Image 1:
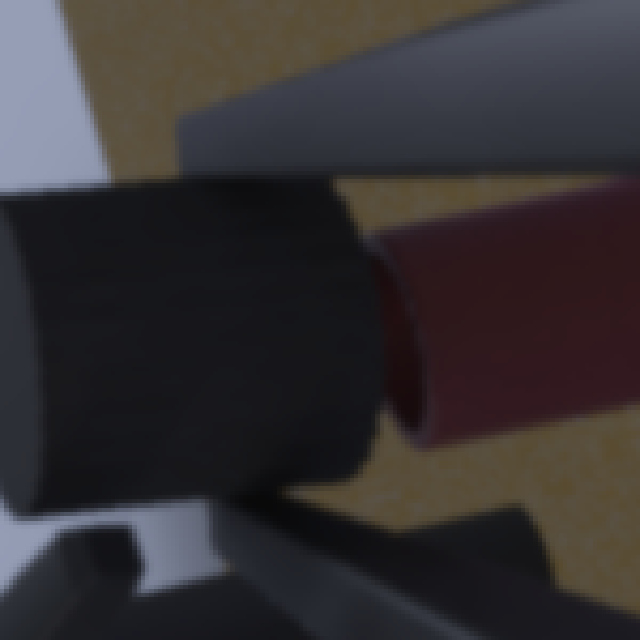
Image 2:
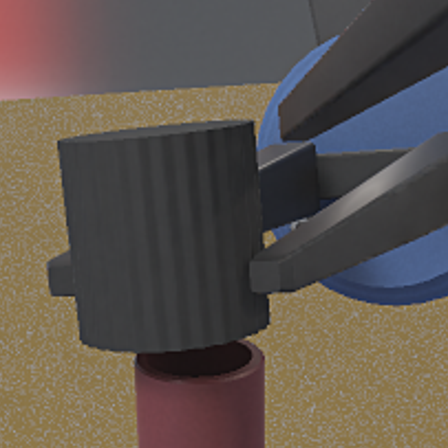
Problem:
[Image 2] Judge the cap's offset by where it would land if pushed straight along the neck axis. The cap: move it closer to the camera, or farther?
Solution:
Farther

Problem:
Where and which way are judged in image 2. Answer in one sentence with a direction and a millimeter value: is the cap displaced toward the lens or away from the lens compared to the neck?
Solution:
It is displaced 1.6 mm toward the lens.

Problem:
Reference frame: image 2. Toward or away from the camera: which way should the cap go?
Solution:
Away from the camera

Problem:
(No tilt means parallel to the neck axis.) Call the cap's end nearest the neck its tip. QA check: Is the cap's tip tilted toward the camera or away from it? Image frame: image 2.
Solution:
The tip is tilted 9° toward the camera.

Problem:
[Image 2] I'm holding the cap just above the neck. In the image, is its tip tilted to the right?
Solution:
Yes

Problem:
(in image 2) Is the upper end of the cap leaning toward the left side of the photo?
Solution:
Yes

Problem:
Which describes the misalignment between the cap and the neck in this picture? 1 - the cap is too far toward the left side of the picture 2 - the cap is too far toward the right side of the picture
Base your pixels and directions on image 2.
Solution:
1

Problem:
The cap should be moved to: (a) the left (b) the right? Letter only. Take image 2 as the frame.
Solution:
b
